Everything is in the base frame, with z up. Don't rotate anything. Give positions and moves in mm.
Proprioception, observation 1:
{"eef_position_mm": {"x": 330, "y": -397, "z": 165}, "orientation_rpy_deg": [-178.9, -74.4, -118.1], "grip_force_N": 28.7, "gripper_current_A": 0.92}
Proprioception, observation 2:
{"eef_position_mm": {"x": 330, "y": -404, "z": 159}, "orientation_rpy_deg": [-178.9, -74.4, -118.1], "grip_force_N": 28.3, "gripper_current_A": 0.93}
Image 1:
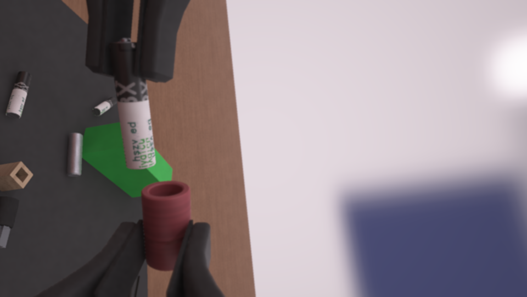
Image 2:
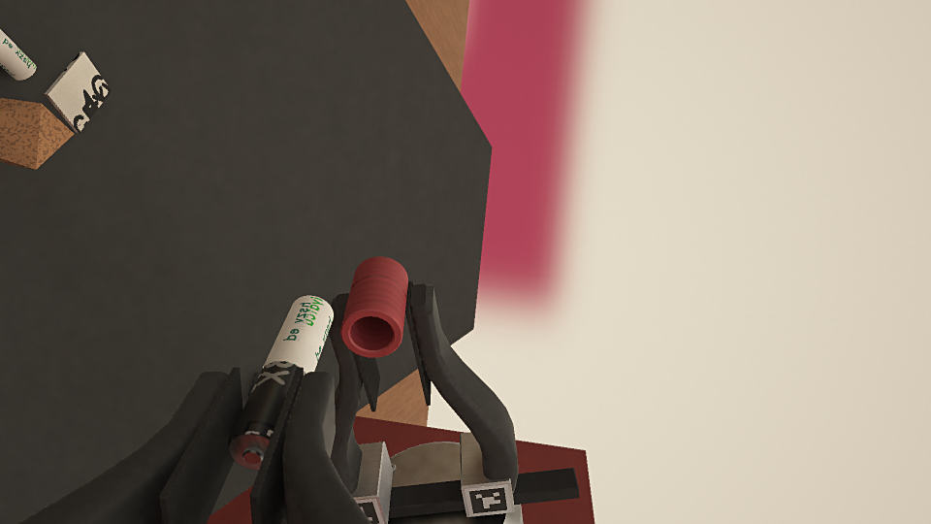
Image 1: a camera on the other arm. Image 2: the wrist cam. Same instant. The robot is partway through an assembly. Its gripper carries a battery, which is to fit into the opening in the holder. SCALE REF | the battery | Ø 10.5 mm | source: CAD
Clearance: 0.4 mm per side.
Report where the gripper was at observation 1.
{"x": 330, "y": -397, "z": 165}
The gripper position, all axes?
{"x": 330, "y": -404, "z": 159}
